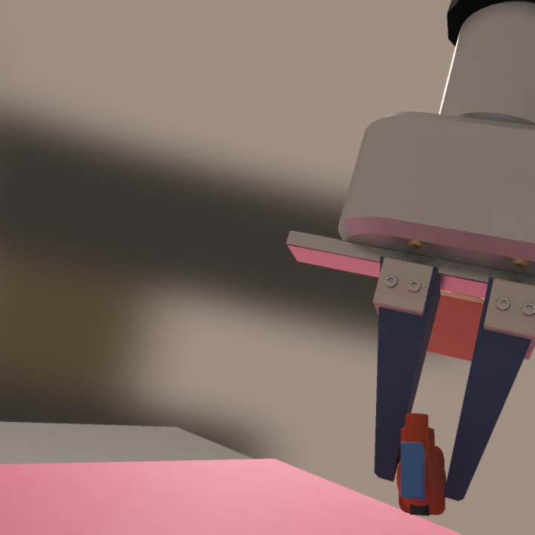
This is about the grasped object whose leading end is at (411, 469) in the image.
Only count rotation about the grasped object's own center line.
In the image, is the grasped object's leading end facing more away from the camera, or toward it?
Toward

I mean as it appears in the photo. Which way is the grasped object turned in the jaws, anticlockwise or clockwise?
Anticlockwise
